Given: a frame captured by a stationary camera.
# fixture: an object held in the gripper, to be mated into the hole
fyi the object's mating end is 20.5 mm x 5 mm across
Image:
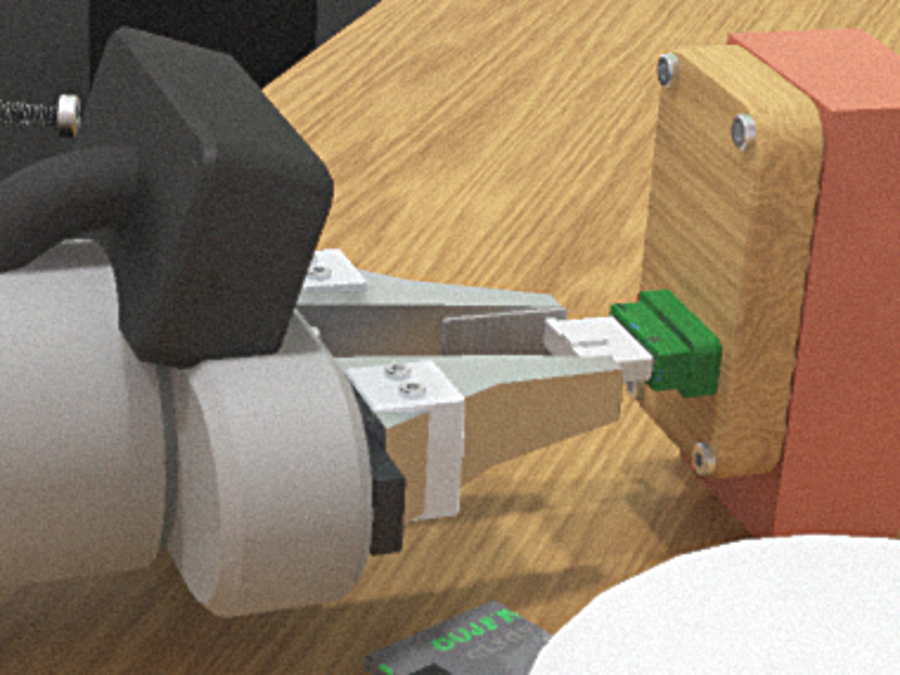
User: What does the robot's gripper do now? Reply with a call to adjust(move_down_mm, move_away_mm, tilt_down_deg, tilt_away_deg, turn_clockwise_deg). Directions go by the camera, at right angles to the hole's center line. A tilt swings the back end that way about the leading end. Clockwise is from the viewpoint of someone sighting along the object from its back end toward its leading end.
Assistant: adjust(0.0, 0.0, 0, 0, 1)
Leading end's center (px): (631, 347)
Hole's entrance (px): (632, 347)
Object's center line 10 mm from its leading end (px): (585, 352)
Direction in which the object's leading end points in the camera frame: [0.88, -0.11, 0.46]
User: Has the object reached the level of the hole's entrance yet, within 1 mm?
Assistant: Yes
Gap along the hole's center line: 0.2 mm
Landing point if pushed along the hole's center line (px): (632, 347)
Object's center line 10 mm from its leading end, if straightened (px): (585, 352)
